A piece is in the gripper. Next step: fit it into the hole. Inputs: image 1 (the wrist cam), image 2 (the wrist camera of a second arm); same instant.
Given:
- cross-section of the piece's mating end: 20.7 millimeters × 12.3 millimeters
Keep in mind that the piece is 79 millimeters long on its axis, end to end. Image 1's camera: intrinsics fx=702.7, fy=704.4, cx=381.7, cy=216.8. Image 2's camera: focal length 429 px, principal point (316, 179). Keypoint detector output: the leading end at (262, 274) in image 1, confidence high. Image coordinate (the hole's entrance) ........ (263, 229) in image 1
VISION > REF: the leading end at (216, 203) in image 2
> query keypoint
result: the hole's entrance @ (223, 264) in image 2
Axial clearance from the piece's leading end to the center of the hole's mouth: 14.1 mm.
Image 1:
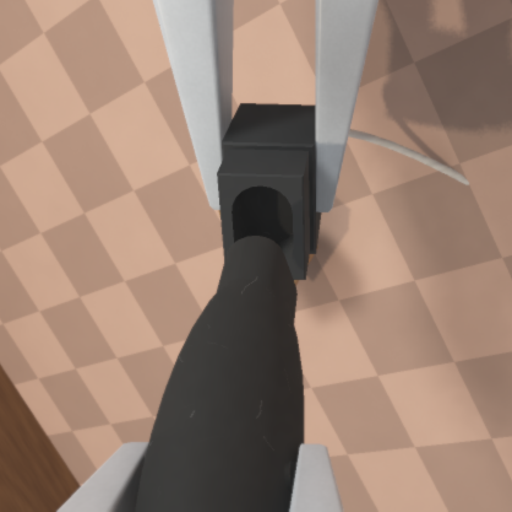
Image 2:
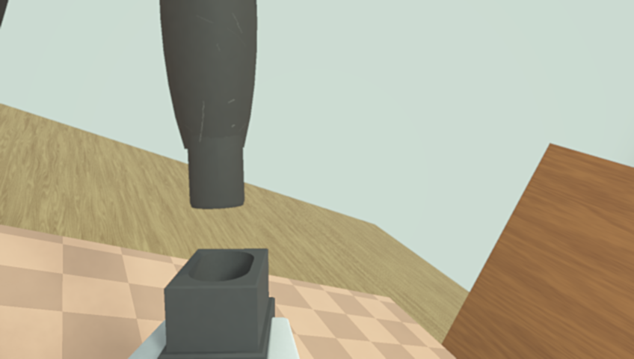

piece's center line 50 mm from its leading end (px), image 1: (227, 469)
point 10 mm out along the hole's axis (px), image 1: (256, 252)
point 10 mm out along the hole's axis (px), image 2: (222, 223)
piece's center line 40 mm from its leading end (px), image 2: (210, 31)
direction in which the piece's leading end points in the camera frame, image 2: [0.02, 1.00, 0.07]
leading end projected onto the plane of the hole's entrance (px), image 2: (218, 260)
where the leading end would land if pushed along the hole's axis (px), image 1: (270, 240)
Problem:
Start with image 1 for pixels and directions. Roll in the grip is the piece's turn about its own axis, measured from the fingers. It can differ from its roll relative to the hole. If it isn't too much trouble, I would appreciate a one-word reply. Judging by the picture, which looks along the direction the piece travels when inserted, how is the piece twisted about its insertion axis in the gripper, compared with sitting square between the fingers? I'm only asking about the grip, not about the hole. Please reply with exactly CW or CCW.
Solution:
CCW
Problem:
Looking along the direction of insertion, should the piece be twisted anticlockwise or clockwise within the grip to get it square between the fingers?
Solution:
clockwise
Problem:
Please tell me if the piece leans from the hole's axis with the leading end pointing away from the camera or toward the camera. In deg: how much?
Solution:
toward, 3 deg
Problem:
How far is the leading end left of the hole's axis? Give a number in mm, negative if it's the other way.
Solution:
-2.4
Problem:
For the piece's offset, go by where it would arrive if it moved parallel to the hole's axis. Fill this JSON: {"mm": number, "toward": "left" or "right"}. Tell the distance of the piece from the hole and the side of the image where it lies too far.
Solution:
{"mm": 2.4, "toward": "right"}
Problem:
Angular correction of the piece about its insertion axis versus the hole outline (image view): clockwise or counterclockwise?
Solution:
clockwise
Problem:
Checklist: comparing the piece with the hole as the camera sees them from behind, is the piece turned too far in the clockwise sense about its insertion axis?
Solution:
No
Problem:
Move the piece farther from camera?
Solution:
No
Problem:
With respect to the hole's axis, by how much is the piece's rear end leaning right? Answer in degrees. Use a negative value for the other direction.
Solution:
2
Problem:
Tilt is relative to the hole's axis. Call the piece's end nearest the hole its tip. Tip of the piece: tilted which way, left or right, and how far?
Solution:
2° to the left
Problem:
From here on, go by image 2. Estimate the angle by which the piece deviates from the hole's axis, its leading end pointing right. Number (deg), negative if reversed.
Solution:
1
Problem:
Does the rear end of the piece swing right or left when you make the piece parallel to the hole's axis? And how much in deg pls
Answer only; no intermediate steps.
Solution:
right, 1 deg
